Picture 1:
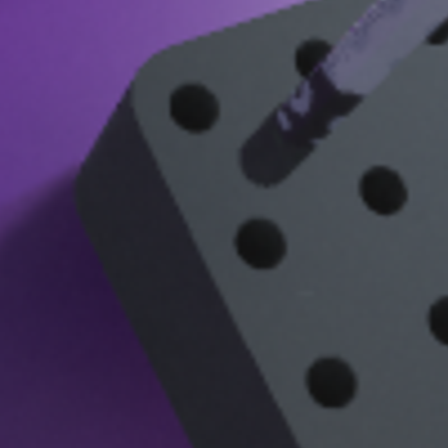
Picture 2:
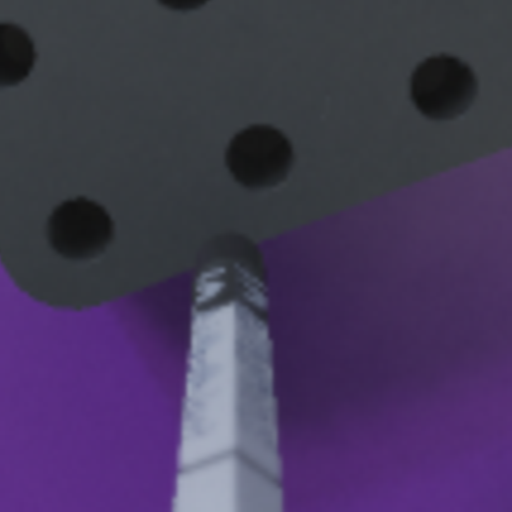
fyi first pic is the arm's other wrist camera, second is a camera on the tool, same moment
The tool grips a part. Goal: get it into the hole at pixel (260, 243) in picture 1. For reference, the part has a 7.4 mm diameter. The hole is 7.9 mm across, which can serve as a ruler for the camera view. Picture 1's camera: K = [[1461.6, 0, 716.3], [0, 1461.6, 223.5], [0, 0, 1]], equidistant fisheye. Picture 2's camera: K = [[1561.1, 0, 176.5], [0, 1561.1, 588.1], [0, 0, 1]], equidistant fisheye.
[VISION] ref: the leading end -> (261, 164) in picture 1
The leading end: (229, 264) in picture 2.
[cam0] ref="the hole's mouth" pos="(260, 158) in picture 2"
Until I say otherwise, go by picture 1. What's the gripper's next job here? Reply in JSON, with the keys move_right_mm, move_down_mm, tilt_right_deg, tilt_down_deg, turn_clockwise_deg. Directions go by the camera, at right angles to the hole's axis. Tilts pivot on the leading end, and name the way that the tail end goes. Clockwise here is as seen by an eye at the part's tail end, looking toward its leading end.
{"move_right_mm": 8.4, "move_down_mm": 1.8, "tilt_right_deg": -1, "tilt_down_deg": 0, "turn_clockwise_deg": 0}
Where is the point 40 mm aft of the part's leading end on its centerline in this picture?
(377, 43)
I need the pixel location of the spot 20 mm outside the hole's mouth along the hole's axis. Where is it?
(305, 200)
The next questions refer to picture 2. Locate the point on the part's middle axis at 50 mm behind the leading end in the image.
(227, 402)
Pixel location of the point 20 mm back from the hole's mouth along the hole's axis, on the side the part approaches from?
(263, 186)
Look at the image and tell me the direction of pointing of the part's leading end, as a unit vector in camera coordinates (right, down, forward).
[0.03, -0.41, 0.91]
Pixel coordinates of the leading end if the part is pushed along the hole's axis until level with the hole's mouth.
(230, 220)
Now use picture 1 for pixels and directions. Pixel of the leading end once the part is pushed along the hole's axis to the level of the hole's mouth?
(210, 220)
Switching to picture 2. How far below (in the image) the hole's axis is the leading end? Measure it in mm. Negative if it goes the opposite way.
8
